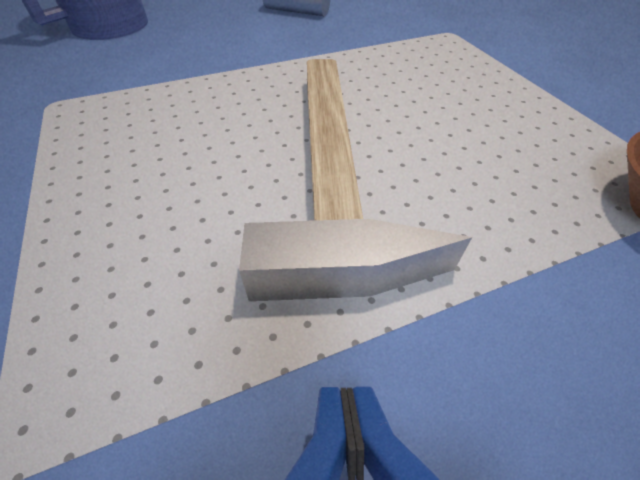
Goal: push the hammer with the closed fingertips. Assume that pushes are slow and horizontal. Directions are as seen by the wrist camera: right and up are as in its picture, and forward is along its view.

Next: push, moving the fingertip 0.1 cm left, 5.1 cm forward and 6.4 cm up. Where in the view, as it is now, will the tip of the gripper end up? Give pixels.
(335, 223)

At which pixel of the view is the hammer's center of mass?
(333, 242)

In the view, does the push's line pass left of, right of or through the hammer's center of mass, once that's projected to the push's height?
Through it

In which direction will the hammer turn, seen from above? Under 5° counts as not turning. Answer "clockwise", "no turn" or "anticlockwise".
no turn
